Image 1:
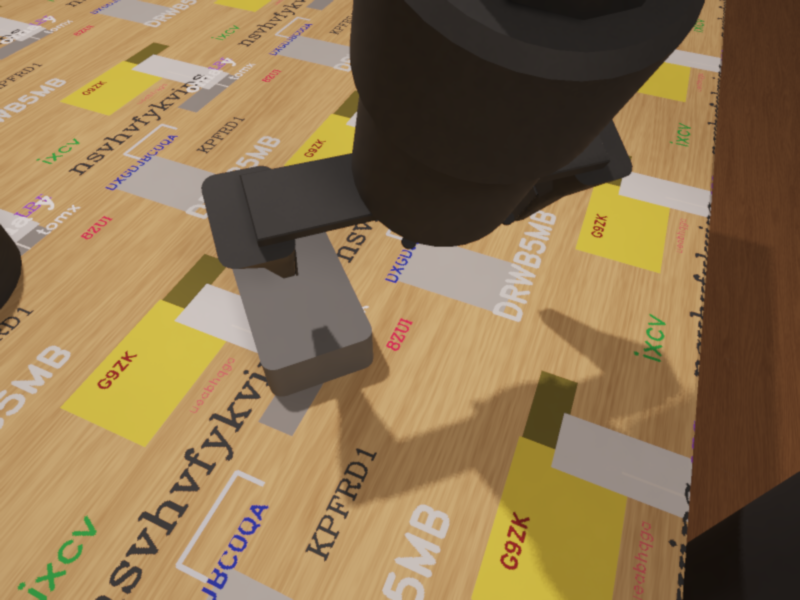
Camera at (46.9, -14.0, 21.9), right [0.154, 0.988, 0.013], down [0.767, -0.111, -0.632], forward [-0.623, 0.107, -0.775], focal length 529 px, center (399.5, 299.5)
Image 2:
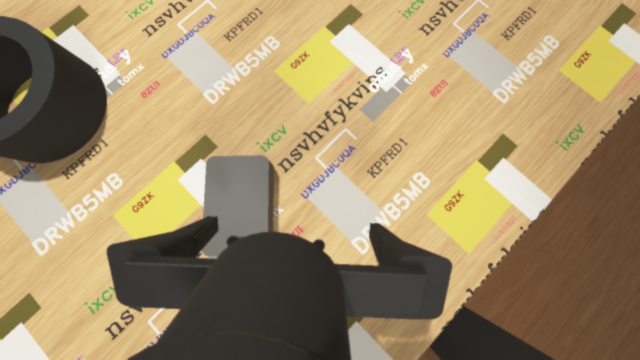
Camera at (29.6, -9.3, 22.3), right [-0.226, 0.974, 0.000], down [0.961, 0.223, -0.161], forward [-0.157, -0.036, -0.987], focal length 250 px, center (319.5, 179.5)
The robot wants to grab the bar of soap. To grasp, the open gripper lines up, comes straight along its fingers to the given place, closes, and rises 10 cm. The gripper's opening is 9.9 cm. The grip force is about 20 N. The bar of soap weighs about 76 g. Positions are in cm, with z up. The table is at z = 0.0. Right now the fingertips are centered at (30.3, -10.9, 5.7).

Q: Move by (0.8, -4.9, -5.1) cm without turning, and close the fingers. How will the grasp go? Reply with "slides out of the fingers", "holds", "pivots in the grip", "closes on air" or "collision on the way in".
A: holds

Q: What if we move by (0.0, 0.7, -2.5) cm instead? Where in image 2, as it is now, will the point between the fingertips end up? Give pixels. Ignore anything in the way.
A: (306, 228)

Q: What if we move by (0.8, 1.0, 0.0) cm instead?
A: (305, 241)

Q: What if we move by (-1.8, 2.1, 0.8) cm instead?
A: (331, 206)
